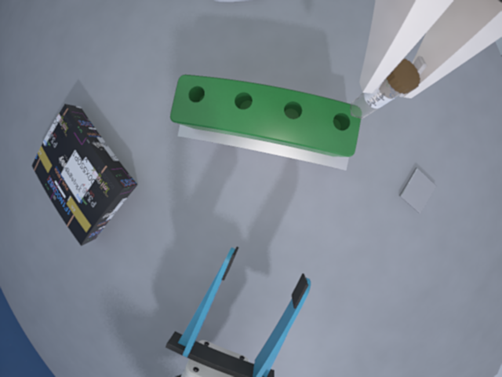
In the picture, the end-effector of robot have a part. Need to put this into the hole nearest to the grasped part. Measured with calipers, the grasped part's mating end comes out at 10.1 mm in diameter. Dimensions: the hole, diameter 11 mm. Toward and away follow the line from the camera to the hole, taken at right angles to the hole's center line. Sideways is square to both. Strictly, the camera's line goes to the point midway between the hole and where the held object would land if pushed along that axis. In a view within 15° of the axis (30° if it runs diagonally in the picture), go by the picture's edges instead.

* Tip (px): [352, 113]
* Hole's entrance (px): [341, 121]
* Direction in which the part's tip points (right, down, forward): [0.00, 0.01, 1.00]
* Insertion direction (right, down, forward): [0.10, -0.13, 0.99]
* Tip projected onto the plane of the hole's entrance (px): [343, 118]
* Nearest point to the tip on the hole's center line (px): [350, 117]
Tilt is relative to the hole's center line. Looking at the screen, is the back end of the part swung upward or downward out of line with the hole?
upward
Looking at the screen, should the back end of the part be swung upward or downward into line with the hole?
downward
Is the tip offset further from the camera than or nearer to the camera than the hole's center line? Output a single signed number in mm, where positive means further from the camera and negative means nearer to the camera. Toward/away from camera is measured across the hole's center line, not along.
2.1
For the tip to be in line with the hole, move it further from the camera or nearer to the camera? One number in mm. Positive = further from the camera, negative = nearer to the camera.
-2.1
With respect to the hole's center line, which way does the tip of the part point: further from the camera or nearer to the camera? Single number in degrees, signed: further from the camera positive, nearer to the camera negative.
-9
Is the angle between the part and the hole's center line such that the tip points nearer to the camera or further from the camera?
Nearer
